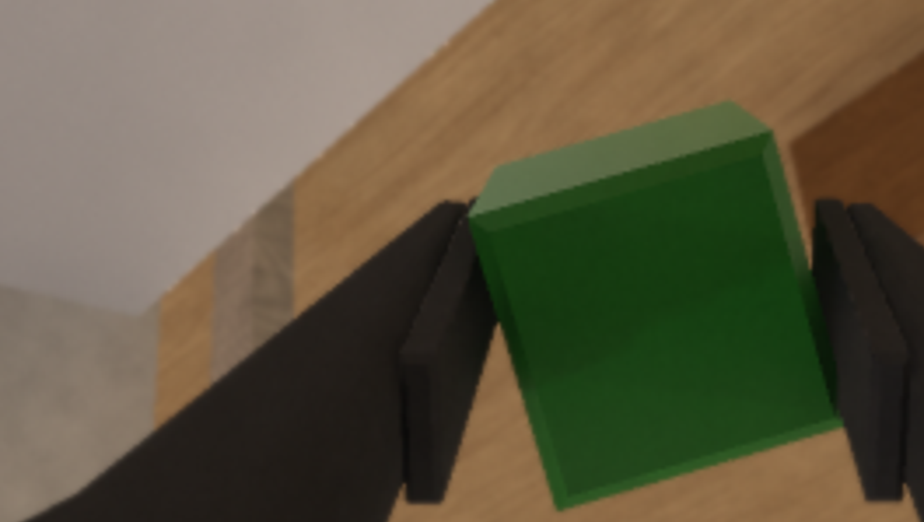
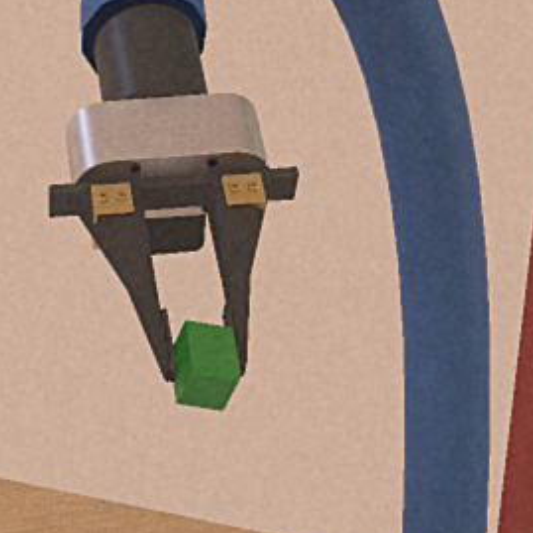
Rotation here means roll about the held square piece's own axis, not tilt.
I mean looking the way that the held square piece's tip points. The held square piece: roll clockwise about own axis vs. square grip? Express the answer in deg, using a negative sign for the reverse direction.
-16.0
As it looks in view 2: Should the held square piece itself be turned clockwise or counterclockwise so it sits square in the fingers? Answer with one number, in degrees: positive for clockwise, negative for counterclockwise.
-16.0
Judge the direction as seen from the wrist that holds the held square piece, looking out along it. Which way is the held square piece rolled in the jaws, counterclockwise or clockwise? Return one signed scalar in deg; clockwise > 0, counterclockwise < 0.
-16.0
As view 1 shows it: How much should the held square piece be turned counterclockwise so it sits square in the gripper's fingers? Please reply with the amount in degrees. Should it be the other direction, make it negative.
-16.0
